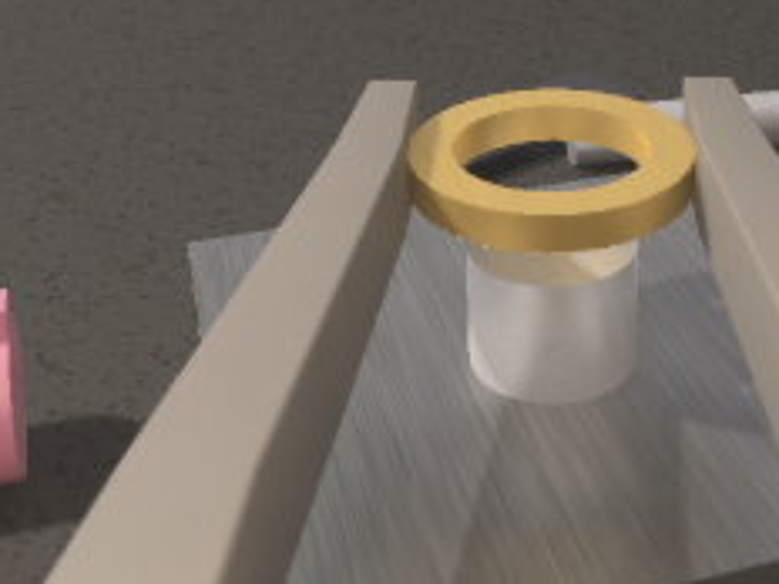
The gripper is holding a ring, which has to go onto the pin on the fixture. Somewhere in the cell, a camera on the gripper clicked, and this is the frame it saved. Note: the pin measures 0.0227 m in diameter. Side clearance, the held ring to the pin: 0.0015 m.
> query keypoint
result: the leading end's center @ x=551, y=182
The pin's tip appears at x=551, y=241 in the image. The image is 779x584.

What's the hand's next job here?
It's lined up and straight, so slide it straight on.
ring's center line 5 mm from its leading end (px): x=551, y=147
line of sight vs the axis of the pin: 61°
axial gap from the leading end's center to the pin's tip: 8.6 mm
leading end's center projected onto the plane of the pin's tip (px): x=552, y=241
